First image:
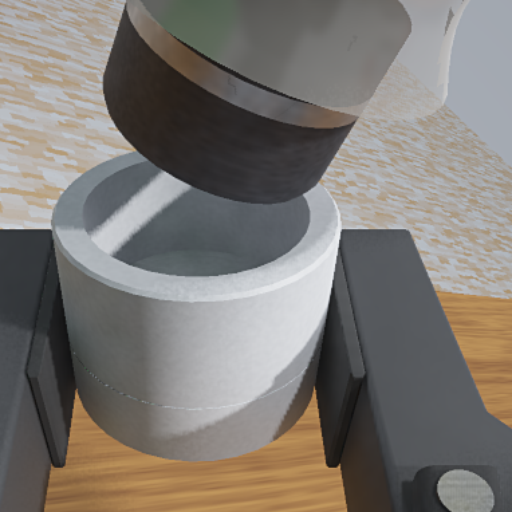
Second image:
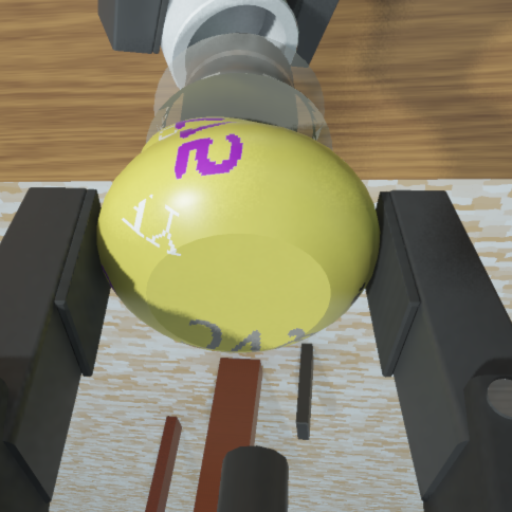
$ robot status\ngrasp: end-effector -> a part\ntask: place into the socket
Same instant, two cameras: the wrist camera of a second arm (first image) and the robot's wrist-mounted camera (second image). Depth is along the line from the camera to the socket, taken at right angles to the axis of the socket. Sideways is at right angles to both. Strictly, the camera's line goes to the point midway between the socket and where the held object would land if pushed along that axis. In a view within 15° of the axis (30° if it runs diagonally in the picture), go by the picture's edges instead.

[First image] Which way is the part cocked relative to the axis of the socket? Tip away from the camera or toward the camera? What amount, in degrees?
Away, 5°

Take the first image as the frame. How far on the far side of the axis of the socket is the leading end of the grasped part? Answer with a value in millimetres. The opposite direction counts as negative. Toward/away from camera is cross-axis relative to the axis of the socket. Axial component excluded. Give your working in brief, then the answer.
The first image: tip at (213, 128), socket at (196, 208)
The second image: tip at (239, 82), socket at (236, 54)
Let g be the gap along the axis, d the offset away from the first image's camera, and s the offset to the right in the first image
s ≈ 1.7 mm
In the first image it looks 8.0 mm out along the axis: 0.85 g + 0.52 d - 0.01 s = 8.0
In the second image it looks -2.1 mm across the axis (right is positive): -0.66 d - 0.75 s = -2.1
Solving: g = 8.7 mm, d = 1.3 mm
=> 1.3

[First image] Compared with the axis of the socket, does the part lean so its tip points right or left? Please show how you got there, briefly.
Tip at (213, 128)
10 mm back along its center line: (254, 37)
If it were straight, that would be at (215, 26)
The difference has a component of 39.3 px right
At about 10.89 px/mm, that's 39.3 / 10.89 = 3.6 mm
Its rear end leans asin(3.6 / 10) = 21° that way, so its tip points left
=> Left

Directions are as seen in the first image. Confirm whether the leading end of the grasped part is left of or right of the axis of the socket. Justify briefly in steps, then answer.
Tip at (213, 128), socket at (196, 208)
Gap along the axis ≈ 8.6 mm
Pushed straight in, it lands at (211, 202)
Its miss has a component of 15.5 px right
Scale that way ≈ 9.17 px/mm
Offset = 15.5 / 9.17 = 1.7 mm
=> Right
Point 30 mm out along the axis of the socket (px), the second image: (281, 146)
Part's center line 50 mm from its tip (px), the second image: (238, 238)
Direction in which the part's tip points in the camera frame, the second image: [-0.01, -0.73, 0.68]
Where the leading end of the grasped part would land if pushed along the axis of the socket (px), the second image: (228, 58)

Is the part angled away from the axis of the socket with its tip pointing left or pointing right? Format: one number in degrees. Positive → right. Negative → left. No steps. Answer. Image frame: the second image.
13

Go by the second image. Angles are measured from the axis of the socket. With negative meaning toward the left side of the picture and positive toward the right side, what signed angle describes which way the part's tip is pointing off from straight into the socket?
+13°

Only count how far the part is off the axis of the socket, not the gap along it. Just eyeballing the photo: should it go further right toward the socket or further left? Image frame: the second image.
It should go further right.
